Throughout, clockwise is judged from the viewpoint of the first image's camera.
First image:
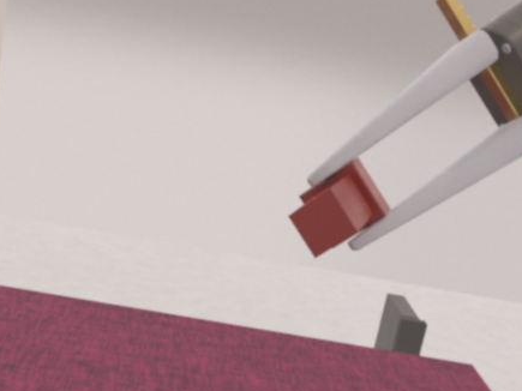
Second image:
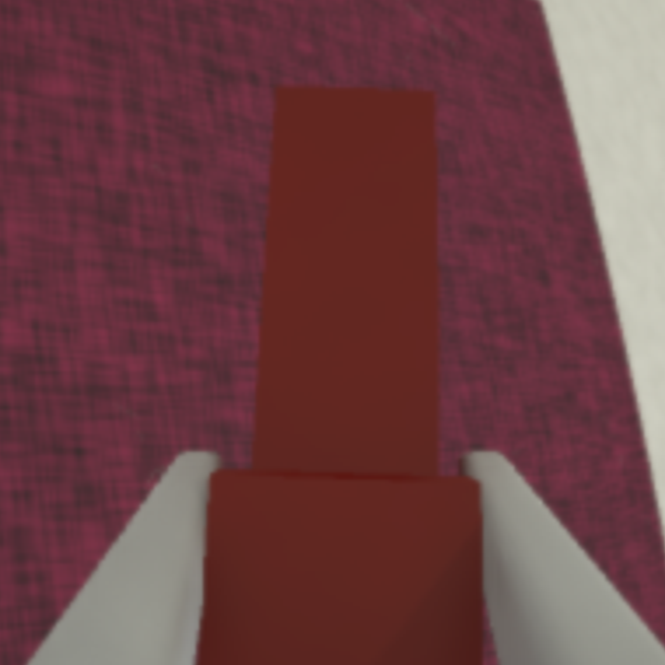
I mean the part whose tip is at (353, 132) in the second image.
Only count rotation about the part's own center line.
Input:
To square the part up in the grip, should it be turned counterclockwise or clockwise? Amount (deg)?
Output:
0 deg
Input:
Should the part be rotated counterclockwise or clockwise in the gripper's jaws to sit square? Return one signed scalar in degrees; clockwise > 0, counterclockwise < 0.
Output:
0
